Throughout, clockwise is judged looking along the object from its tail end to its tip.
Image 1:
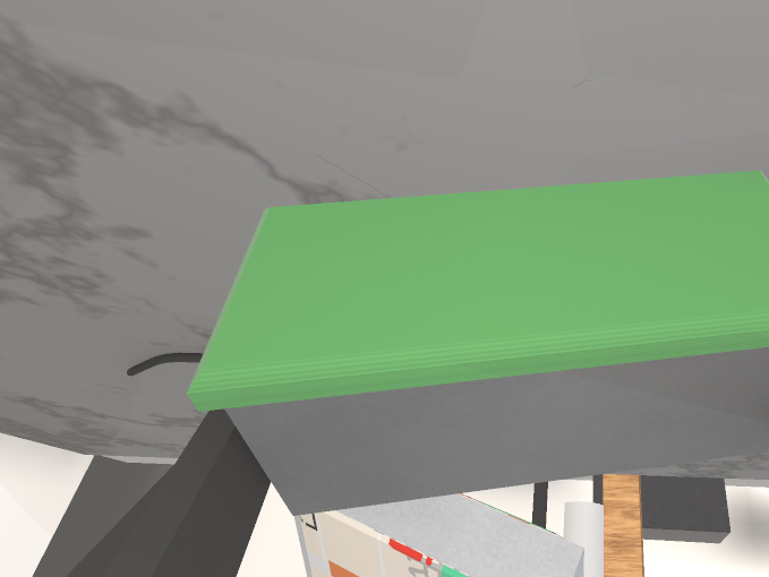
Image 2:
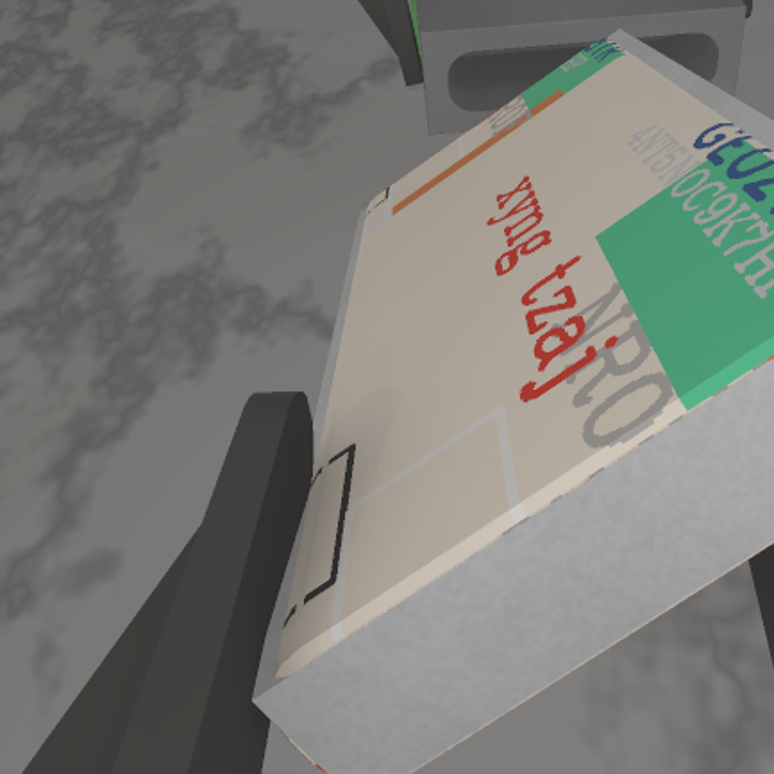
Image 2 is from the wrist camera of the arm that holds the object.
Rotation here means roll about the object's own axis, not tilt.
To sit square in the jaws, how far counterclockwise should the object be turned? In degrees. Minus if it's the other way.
-33.5
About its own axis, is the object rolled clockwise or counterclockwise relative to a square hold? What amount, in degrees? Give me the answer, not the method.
Counterclockwise, 33.5°
